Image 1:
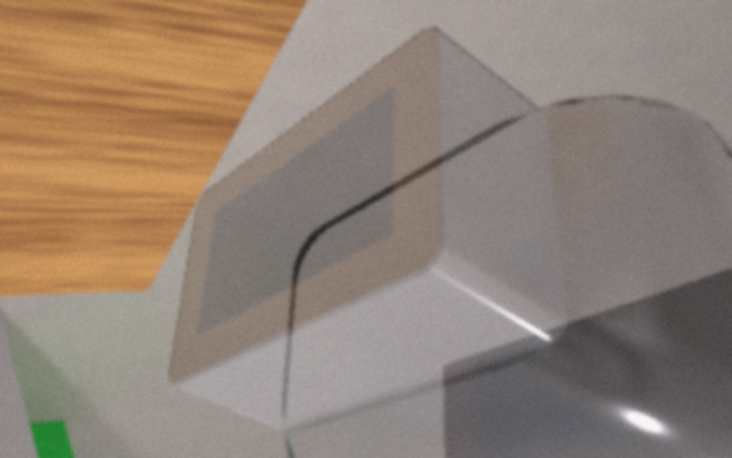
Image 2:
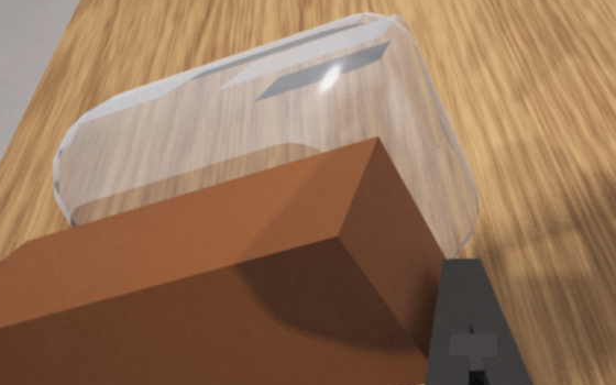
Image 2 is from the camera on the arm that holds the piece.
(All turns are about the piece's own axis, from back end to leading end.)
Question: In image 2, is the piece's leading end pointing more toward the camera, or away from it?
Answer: Away
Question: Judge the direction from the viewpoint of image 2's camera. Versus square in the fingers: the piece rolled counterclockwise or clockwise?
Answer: Counterclockwise
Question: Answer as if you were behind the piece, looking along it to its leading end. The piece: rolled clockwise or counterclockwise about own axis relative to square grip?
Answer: Counterclockwise
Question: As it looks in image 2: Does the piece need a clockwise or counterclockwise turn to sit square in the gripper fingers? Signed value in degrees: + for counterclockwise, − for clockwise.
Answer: -19
